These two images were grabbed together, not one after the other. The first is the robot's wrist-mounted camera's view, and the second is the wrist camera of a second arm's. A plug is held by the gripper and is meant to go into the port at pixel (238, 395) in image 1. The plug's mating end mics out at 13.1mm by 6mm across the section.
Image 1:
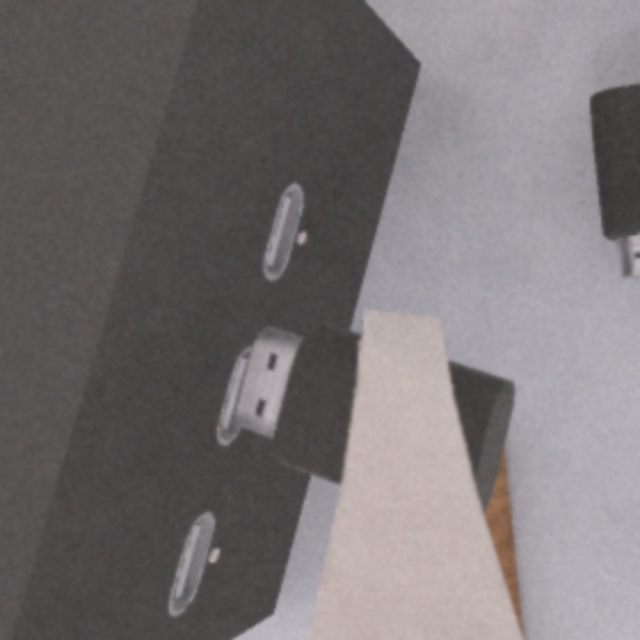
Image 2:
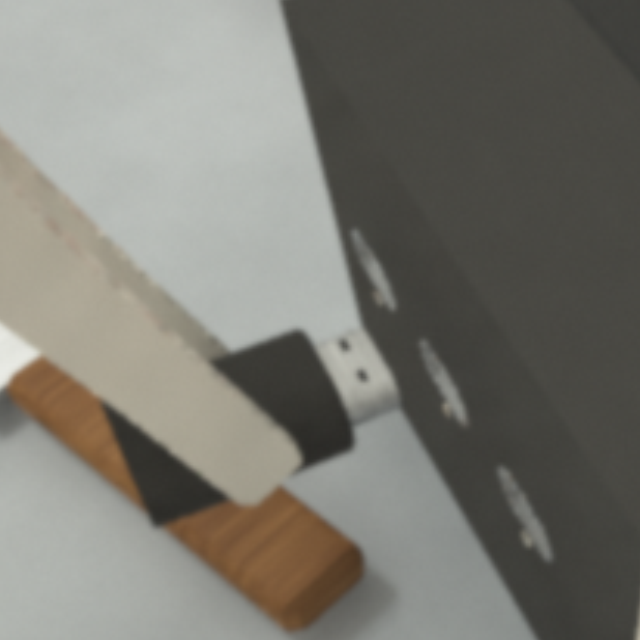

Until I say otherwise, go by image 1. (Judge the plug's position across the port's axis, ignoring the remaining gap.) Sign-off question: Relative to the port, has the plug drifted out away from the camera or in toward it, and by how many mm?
In toward the camera, 16.1 mm
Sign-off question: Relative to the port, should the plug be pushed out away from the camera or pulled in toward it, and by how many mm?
Out away from the camera, 16.1 mm
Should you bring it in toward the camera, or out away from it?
Out away from it
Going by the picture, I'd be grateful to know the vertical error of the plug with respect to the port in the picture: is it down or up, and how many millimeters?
Up, 3.1 mm
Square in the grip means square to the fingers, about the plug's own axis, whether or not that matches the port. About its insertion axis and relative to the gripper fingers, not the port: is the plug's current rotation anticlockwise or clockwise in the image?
clockwise
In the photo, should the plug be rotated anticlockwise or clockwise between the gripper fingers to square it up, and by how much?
It should be rotated 20° anticlockwise between the fingers.
